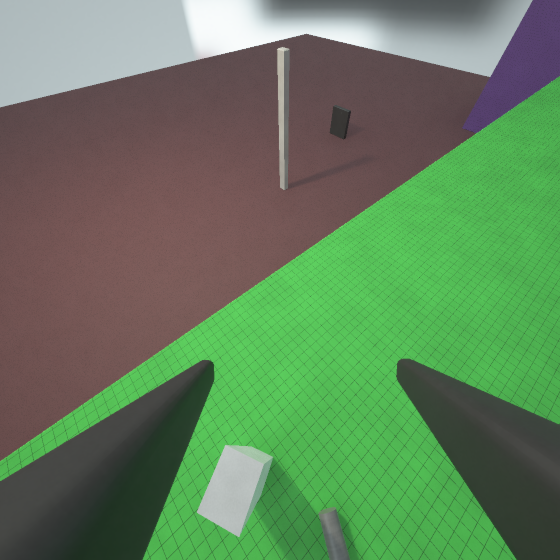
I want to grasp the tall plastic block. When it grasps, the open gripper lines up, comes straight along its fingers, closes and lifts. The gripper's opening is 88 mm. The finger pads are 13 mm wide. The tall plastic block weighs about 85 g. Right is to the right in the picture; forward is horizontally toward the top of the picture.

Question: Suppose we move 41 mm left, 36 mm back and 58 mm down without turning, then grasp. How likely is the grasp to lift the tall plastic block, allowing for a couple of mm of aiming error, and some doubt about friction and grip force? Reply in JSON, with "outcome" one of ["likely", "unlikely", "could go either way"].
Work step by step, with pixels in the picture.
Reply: Open fingertips: (159, 458) and (306, 458)
Their height above the table: 118 mm
Way in: clear.
The fingers overlap it by 24 mm from their tips.
Width at the pads: 32 mm
Once gripped, the pads press on it head-on.
Weight: about 85 g
Center of mass: (247, 475)
The pads can hold that.
Answer: {"outcome": "likely"}

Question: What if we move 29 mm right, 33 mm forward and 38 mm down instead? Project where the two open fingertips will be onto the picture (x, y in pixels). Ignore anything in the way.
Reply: (277, 335) and (405, 334)

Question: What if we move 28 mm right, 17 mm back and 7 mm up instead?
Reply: (269, 408) and (482, 407)

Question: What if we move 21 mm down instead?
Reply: (223, 380) and (382, 379)

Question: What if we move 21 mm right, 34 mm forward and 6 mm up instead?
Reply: (259, 302) and (422, 300)

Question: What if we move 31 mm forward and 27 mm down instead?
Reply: (231, 332) and (367, 331)

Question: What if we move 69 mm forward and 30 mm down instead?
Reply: (238, 286) and (355, 284)
